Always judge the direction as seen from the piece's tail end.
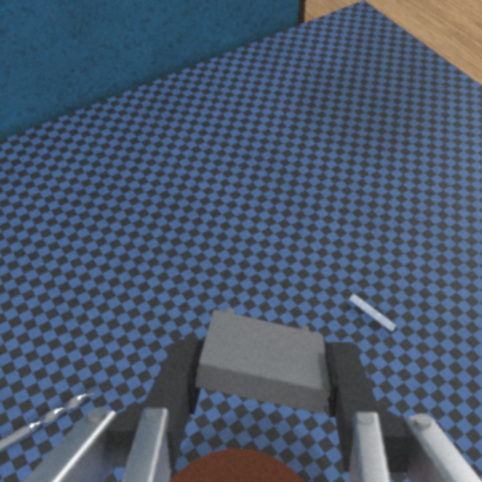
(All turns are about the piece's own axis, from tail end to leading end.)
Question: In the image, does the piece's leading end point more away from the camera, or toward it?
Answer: Away
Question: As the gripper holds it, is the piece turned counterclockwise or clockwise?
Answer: Clockwise
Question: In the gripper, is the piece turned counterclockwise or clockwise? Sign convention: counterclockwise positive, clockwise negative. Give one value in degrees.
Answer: -13
